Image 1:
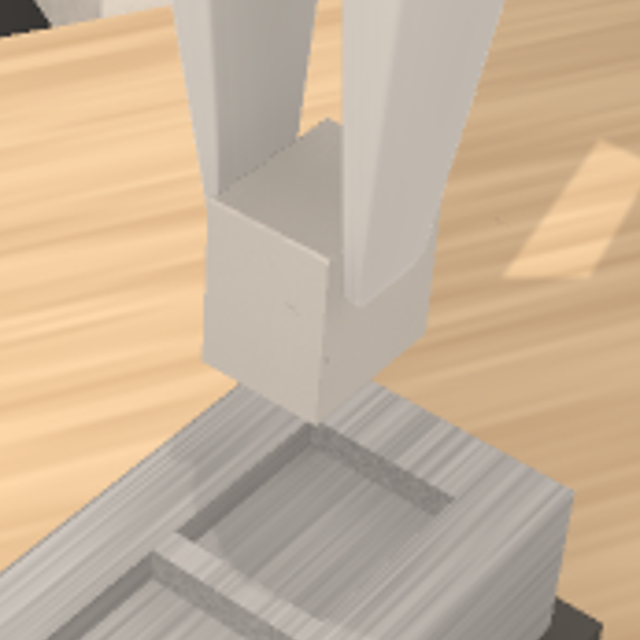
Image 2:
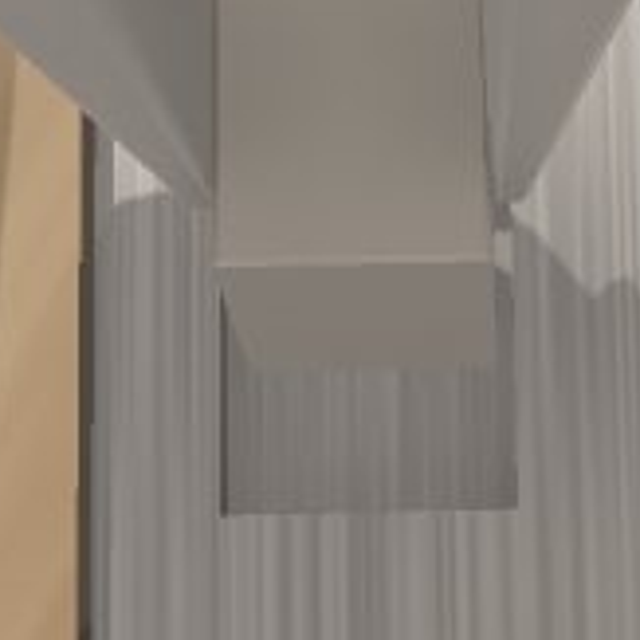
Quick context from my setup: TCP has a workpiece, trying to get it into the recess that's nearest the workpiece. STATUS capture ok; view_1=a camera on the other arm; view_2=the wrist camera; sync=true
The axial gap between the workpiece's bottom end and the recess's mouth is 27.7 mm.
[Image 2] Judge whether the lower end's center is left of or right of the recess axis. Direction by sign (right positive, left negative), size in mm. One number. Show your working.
Lower end at (372, 219), recess at (367, 338)
Gap along the axis ≈ 27.7 mm
Pushed straight in, it lands at (390, 329)
Its miss has a component of 24.9 px right
Scale that way ≈ 12.45 px/mm
Offset = 24.9 / 12.45 = 2.0 mm
Answer: 2.0
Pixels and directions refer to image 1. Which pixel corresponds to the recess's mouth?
(316, 514)
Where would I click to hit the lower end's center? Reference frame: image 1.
(314, 349)
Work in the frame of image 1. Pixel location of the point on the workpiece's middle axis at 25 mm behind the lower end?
(327, 185)
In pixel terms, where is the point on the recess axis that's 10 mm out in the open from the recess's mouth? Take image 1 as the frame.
(321, 458)
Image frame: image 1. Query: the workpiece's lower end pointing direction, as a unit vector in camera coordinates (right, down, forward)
[-0.04, 0.78, 0.62]
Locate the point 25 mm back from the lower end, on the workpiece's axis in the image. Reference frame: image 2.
(350, 90)
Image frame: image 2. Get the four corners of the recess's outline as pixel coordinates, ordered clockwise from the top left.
(219, 171), (510, 165), (518, 509), (220, 515)
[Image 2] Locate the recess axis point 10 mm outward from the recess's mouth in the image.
(359, 301)
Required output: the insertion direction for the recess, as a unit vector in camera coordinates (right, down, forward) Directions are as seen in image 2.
[-0.01, 0.20, 0.98]
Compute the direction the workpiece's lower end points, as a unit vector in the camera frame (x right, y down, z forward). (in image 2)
[-0.01, 0.20, 0.98]
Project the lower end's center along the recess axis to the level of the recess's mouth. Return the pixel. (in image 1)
(302, 510)
